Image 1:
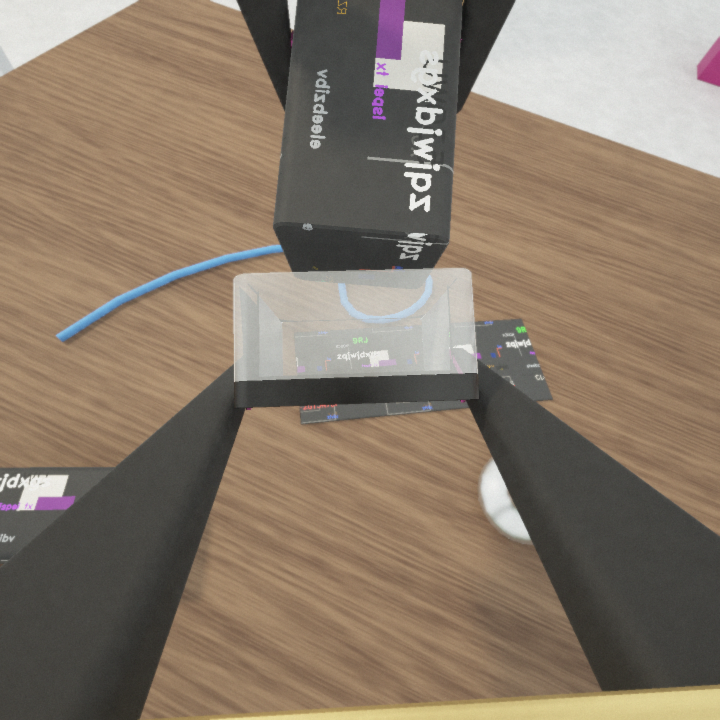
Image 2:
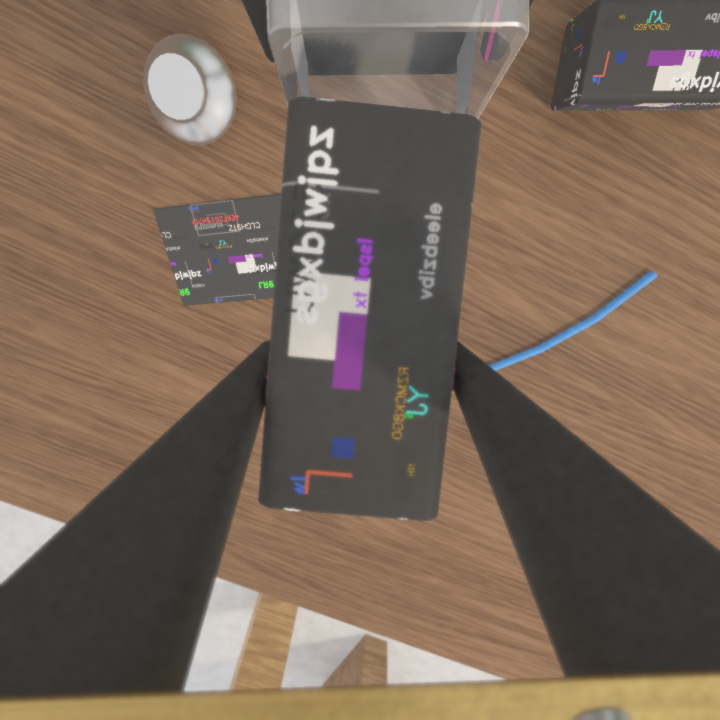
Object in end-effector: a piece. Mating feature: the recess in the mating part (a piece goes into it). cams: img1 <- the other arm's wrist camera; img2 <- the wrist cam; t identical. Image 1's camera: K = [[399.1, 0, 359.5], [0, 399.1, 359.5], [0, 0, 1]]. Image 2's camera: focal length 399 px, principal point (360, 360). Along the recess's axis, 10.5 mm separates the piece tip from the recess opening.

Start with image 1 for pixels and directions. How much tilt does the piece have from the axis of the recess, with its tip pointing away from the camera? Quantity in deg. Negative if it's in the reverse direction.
-0.4
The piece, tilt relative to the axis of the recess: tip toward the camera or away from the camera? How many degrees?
toward, 0.4°
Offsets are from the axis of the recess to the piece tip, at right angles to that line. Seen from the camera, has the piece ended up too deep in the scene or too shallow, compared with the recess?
Too deep
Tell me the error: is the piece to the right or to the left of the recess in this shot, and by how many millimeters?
To the right, 2.2 millimeters
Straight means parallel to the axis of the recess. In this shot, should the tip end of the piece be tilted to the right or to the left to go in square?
It should be tilted to the right.
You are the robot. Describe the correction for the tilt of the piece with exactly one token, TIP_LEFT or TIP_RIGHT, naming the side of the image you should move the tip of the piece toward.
TIP_RIGHT
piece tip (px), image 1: (359, 263)
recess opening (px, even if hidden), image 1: (352, 301)
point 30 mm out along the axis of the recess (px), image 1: (348, 192)
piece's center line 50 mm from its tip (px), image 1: (373, 92)
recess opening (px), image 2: (388, 102)
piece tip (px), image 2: (379, 149)
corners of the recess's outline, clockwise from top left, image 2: (287, 40), (508, 39), (452, 142), (310, 144)
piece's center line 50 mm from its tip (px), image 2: (361, 350)
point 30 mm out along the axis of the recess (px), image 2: (390, 228)
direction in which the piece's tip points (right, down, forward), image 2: [0.09, -0.99, -0.08]
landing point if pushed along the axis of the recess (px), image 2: (379, 105)
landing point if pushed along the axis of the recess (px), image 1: (360, 301)
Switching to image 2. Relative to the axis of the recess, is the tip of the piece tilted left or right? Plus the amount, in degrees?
right, 6.5°
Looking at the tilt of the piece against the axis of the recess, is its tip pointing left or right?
right
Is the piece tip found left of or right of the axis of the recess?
left
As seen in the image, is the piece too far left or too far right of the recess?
Too far left
